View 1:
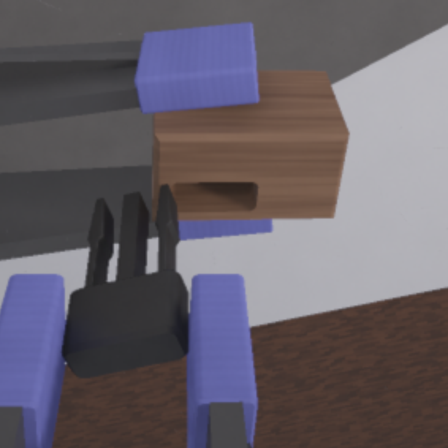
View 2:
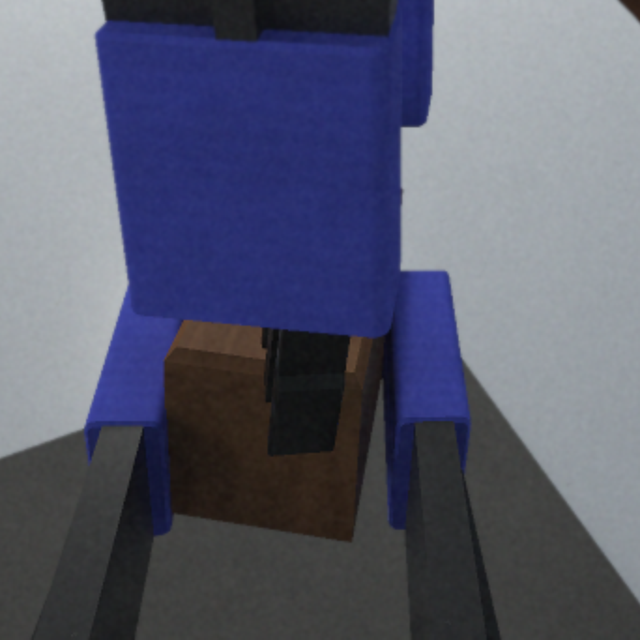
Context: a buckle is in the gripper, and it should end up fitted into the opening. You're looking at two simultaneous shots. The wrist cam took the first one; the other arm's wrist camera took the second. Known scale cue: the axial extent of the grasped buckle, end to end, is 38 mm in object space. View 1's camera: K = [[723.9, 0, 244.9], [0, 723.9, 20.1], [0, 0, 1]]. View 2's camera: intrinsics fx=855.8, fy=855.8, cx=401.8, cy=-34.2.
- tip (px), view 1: [136, 202]
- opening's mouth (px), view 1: [214, 197]
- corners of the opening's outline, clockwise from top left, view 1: [170, 182], [259, 181], [255, 211], [169, 212]
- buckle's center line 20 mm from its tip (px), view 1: [131, 275]
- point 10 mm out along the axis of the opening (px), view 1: [217, 228]
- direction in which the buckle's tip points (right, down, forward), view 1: [-0.07, -0.54, 0.84]
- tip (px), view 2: [295, 390]
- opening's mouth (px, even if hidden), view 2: [320, 294]
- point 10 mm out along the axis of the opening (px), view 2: [322, 235]
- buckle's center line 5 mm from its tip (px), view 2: [299, 359]
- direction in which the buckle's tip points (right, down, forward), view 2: [-0.13, 0.92, 0.37]
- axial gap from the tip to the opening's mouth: 1 mm
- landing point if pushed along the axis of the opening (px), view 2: [295, 395]
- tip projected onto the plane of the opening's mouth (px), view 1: [136, 200]
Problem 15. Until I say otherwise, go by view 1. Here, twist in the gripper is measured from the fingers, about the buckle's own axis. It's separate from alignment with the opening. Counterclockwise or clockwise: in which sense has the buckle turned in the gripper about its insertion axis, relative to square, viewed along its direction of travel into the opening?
Counterclockwise
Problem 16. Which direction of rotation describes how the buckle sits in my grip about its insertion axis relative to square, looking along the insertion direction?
Counterclockwise
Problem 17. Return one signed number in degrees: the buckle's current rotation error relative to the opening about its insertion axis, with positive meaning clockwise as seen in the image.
-18
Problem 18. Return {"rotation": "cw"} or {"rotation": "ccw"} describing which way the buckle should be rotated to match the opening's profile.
{"rotation": "cw"}
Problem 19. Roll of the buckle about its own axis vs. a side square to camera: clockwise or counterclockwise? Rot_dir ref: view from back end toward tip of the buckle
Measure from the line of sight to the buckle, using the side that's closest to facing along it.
counterclockwise
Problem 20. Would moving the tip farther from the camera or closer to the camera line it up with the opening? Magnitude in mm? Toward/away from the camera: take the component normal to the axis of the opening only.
0 mm
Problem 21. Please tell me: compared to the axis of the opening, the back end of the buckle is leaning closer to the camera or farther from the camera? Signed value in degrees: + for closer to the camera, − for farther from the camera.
-4
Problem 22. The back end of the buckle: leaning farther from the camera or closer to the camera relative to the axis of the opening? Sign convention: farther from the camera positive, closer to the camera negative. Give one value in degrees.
4
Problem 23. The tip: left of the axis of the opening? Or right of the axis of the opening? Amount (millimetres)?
18 mm left
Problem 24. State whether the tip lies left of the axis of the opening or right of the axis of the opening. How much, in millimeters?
18 mm left
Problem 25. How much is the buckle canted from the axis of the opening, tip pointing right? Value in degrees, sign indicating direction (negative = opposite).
2
